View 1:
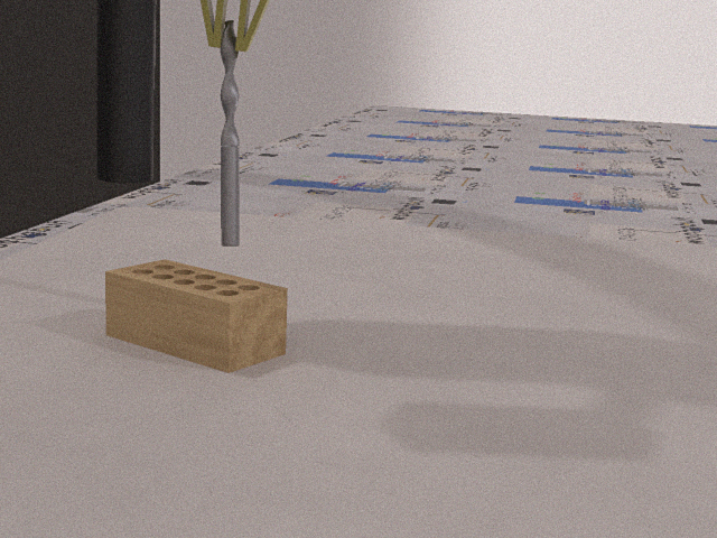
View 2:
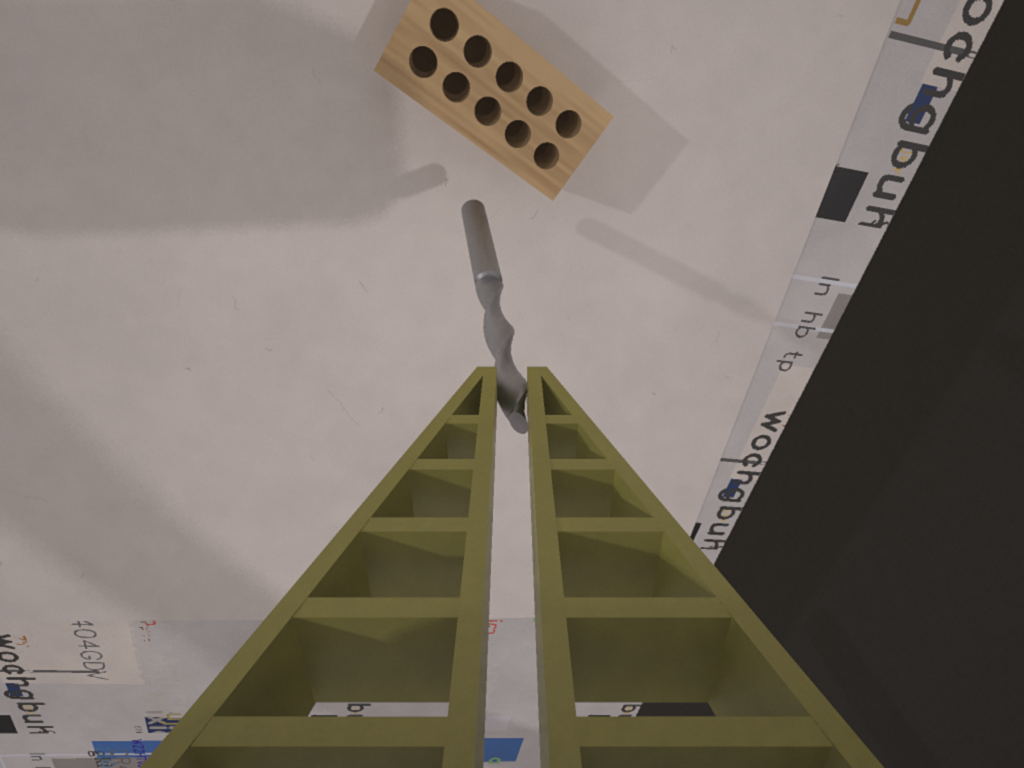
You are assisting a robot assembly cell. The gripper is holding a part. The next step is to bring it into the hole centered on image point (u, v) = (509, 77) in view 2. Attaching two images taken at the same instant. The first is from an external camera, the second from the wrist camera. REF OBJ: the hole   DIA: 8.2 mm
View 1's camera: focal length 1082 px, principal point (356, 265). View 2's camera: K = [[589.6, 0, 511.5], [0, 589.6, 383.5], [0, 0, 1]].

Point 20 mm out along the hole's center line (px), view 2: (516, 83)
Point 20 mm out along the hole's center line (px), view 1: (184, 229)
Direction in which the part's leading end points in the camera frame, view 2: [-0.15, -0.69, 0.70]
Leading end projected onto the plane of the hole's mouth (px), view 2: (472, 204)
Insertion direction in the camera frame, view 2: [-0.10, -0.53, 0.84]
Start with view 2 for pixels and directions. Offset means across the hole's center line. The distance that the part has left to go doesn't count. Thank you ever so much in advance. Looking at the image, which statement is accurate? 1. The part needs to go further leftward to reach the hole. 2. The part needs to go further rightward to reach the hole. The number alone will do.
2
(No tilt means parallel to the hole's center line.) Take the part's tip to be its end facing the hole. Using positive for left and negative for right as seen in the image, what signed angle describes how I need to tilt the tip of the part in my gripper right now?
-3°
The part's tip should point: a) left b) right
b
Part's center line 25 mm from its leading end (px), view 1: (230, 185)
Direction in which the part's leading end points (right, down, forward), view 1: [0.00, 1.00, 0.00]
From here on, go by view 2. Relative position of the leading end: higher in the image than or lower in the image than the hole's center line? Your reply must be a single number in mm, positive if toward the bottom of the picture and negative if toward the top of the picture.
+37
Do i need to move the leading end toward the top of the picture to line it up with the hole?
Yes
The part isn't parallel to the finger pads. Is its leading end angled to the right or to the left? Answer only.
Left
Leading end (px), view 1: (230, 246)
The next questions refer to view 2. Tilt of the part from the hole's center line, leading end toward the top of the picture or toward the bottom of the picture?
Up
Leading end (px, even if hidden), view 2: (472, 209)
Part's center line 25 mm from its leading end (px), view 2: (482, 251)
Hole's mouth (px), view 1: (183, 282)
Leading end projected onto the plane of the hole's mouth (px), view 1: (230, 262)
